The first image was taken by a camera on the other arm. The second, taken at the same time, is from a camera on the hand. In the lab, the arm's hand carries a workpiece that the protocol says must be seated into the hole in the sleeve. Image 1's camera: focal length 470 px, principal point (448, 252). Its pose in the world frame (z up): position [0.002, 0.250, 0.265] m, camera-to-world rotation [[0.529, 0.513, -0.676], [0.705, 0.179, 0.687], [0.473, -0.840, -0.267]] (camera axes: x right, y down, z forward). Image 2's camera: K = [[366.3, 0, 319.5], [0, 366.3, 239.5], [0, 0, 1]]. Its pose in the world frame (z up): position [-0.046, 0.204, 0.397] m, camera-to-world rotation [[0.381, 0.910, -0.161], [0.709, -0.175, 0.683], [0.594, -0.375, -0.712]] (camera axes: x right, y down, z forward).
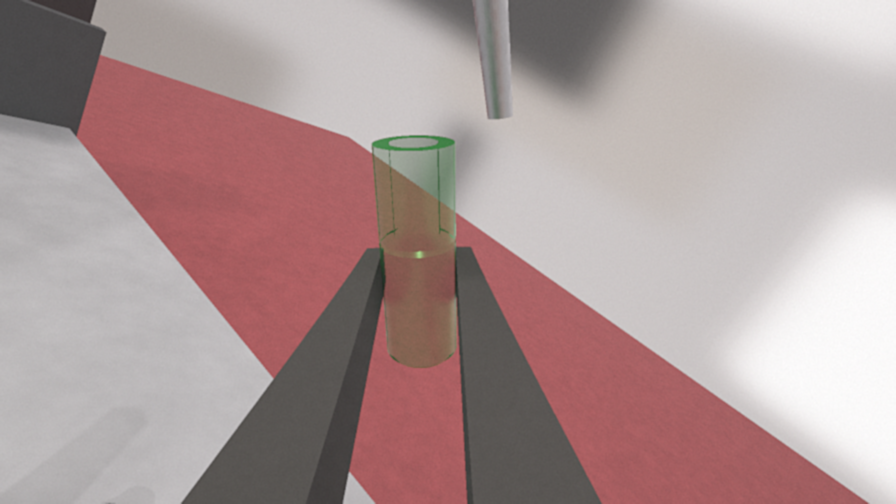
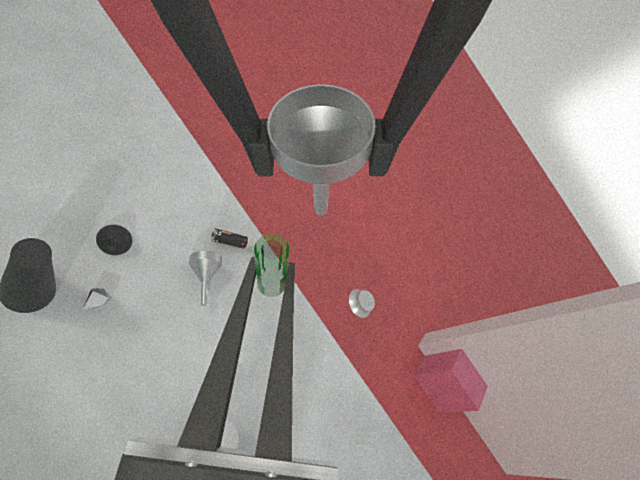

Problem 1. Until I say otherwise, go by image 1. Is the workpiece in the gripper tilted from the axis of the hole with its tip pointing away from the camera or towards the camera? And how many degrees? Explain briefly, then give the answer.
If it were straight, the workpiece would be seen about 82° from end-on
It's seen about 81° from end-on
Its tail end leans 82 - 81 = 1° towards the camera, so its tip points away from the camera
Answer: 1° away
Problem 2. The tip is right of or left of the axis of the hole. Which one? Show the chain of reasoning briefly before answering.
Tip at (500, 116), hole at (413, 142)
Gap along the axis ≈ 1.2 mm
Pushed straight in, it lands at (500, 121)
Its miss has a component of 85.6 px right
Scale that way ≈ 4.32 px/mm
Offset = 85.6 / 4.32 = 19.8 mm
Answer: right
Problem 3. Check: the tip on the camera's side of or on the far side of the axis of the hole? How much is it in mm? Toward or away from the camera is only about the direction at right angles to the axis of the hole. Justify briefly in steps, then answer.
Image 1: tip at (500, 116), hole at (413, 142)
Image 2: tip at (321, 210), hole at (271, 249)
Let g be the gap along the axis, d the offset away from image 1's camera, and s the offset to the right in image 1
s ≈ 19.8 mm
In image 1 it looks 5.8 mm out along the axis: 0.98 g + 0.19 d - 0.02 s = 5.8
In image 2 it looks 20.5 mm out along the axis: 0.41 g + 0.89 d - 0.19 s = 20.5
Solving: g = 1.1 mm, d = 26.7 mm
Answer: 26.7 mm to the far side
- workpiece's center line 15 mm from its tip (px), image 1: (494, 53)
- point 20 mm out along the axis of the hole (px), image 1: (409, 35)
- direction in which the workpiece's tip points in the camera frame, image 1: [0.13, 0.90, 0.41]
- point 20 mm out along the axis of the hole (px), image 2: (272, 231)
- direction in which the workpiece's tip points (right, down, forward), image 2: [0.00, 0.44, 0.90]
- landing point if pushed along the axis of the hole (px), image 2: (320, 211)
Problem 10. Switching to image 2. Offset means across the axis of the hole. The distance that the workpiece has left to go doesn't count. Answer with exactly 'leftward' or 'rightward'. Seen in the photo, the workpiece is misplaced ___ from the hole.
rightward
